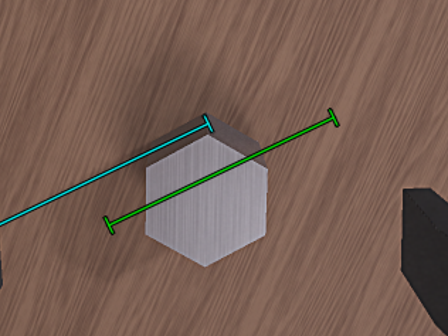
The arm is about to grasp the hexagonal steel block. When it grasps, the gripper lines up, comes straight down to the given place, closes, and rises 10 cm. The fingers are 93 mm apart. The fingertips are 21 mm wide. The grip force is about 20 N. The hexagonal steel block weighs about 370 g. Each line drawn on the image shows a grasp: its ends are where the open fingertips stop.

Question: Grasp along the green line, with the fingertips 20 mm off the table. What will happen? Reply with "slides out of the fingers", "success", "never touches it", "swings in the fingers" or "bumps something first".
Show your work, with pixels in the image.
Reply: Open fingertips: (108, 225) and (333, 117)
Way in: clear.
The fingers overlap it by 8 mm from their tips.
Width at the pads: 49 mm
Once gripped, the pads press on it head-on.
Weight: about 370 g
Center of mass: (205, 185), 4 mm horizontally from the middle of where it's gripped
The pads can hold that.
Answer: success
